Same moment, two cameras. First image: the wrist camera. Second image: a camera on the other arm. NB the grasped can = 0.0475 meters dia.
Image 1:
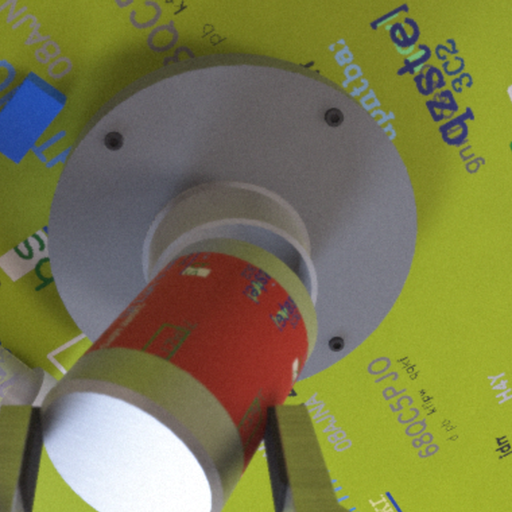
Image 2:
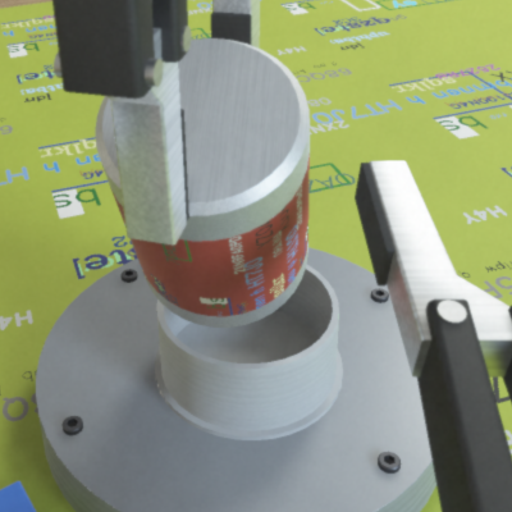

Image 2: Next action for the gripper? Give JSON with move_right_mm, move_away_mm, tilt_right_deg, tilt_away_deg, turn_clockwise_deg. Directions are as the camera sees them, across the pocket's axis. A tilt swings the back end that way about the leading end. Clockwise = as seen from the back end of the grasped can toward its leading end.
{"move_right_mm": 6.3, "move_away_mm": -1.7, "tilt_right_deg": 3, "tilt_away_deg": 28, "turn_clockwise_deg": 0}
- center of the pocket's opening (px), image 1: [233, 295]
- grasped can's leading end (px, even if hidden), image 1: [240, 308]
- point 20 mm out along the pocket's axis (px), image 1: [239, 332]
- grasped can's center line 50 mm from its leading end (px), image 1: [157, 421]
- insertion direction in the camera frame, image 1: [0.00, -0.60, 0.80]
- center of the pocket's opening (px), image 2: [246, 303]
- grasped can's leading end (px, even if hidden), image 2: [223, 249]
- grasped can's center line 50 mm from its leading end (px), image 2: [207, 156]
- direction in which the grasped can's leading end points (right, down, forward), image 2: [0.13, 0.57, 0.81]
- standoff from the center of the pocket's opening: 17.8 mm
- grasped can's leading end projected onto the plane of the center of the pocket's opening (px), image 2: [225, 299]
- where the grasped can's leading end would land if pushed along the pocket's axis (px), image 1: [234, 277]
